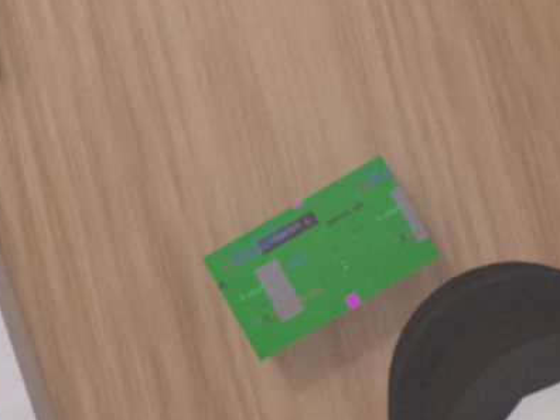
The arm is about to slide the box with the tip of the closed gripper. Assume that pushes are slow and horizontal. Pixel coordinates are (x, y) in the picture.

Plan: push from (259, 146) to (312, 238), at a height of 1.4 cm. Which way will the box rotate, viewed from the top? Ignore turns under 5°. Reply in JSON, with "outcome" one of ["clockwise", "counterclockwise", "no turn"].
{"outcome": "no turn"}
